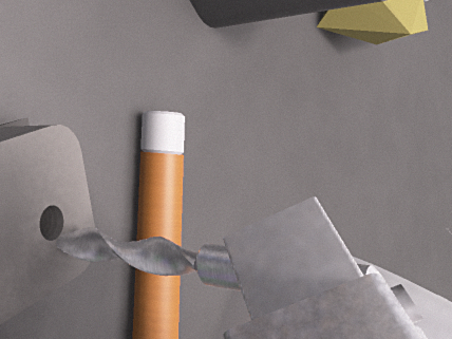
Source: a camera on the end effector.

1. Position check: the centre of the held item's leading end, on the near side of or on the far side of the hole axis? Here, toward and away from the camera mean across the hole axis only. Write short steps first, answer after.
Leading end at (67, 240), hole at (51, 222)
Gap along the axis ≈ 0.2 mm
Pushed straight in, it lands at (66, 240)
Its miss has a component of 16.9 px to the far side
Scale that way ≈ 2.53 px/mm
Offset = 16.9 / 2.53 = 6.7 mm
=> Far side
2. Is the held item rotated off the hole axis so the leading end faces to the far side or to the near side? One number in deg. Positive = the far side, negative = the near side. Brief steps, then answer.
If it were straight, the held item would be seen about 47° from end-on
It's seen about 47° from end-on
Its rear end leans 47 - 47 = 0°
=> 0
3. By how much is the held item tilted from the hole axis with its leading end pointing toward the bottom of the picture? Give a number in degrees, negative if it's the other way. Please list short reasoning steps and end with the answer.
Leading end at (67, 240)
30 mm back along its center line: (157, 255)
If it were straight, that would be at (157, 255)
The difference has a component of 0.0 px toward the top of the picture
At about 4.46 px/mm, that's 0.0 / 4.46 = 0.0 mm
Its rear end leans asin(0.0 / 30) = 0° that way
=> 0
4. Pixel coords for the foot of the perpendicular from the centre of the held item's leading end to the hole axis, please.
(52, 222)
